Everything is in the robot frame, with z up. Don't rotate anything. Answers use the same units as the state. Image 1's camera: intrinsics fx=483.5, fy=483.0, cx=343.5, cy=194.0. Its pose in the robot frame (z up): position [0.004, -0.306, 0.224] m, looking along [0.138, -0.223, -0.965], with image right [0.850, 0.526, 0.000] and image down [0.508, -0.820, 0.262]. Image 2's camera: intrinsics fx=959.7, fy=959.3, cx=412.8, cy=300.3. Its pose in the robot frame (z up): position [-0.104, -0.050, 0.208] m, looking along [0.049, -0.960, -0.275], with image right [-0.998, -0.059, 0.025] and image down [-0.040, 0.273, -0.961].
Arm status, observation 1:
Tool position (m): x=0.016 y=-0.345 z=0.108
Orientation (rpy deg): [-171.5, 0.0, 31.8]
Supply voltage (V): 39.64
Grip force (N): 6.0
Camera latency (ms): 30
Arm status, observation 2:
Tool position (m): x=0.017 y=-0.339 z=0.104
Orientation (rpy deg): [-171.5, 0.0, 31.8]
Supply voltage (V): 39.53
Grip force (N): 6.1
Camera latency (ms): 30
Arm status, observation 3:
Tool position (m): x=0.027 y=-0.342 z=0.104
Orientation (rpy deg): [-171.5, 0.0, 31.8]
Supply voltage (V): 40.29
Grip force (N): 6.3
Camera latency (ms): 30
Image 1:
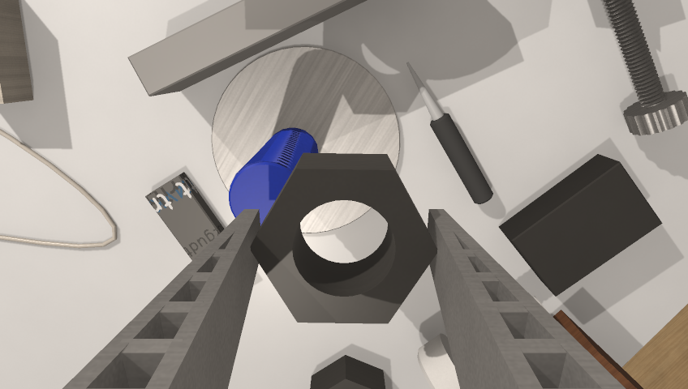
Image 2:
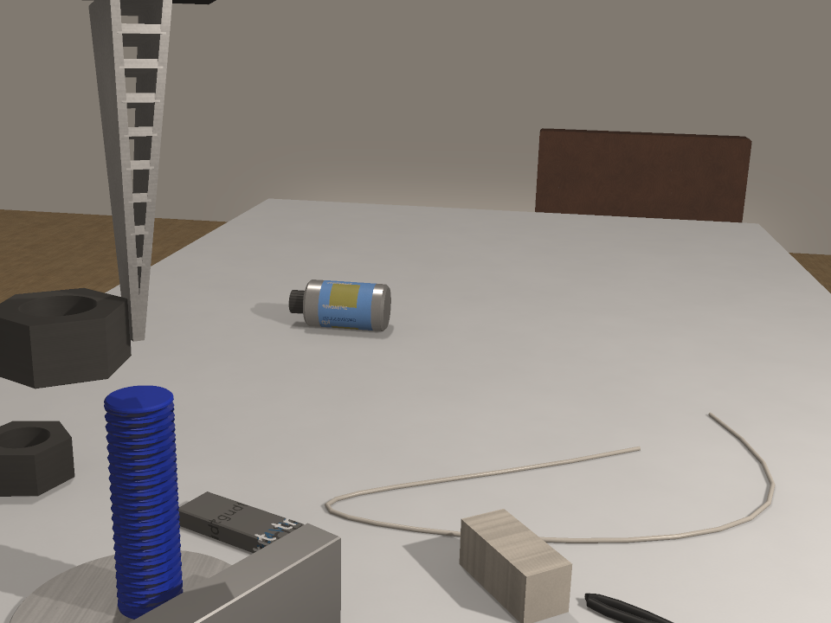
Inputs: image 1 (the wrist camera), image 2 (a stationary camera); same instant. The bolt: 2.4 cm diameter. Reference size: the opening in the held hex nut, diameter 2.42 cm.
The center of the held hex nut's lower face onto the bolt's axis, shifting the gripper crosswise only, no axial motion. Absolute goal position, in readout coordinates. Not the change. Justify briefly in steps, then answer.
Now at x=0.027 y=-0.342 z=0.104
Move by x=-0.021 y=-0.010 z=0.000
x: 0.027 - 0.021 = 0.006
y: -0.342 - 0.010 = -0.352
z: 0.104 + 0.000 = 0.104
Final answer: x=0.006 y=-0.352 z=0.104
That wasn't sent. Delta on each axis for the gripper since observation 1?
x=0.011 y=0.003 z=-0.004
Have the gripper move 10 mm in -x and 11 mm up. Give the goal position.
x=0.017 y=-0.342 z=0.115
